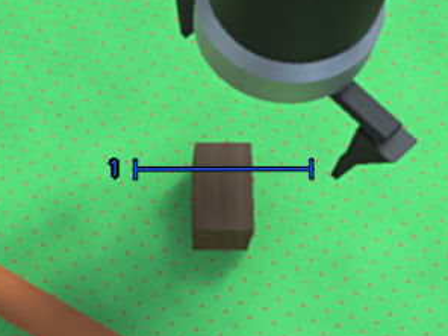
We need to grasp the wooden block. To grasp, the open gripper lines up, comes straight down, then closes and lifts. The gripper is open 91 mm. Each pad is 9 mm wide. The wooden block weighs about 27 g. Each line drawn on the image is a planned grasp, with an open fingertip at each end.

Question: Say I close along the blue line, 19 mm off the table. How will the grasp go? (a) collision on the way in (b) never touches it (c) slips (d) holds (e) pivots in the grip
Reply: d
